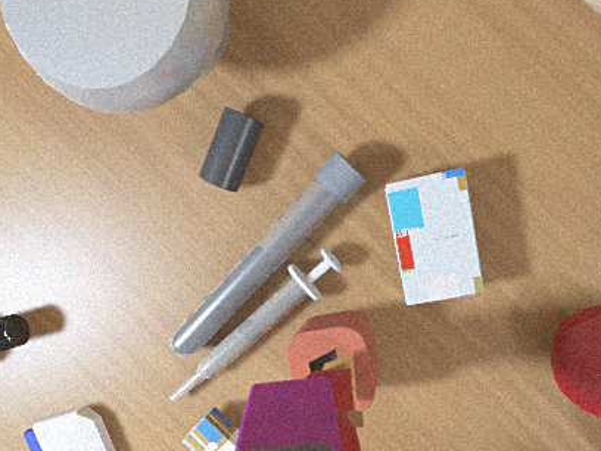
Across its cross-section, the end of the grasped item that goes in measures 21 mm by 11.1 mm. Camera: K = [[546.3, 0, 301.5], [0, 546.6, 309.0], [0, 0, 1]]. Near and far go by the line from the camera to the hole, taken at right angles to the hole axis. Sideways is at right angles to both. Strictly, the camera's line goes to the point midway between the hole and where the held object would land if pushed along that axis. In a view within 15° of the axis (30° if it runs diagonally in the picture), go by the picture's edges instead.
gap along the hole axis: 0.002 m
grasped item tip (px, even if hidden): (340, 378)
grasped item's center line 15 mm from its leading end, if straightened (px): (335, 393)
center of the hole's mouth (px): (326, 377)
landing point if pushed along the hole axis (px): (341, 377)
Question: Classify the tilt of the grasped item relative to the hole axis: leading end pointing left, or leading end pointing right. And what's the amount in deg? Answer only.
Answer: 0°
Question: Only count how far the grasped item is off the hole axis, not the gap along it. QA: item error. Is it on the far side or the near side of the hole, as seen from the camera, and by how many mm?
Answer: Near side, 3 mm
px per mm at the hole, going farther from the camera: 2.4
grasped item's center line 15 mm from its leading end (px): (335, 393)
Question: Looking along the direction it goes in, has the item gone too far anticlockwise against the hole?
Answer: No
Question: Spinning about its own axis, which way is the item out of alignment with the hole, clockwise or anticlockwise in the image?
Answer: It's out clockwise.
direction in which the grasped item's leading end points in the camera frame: [0.20, -0.23, 0.95]
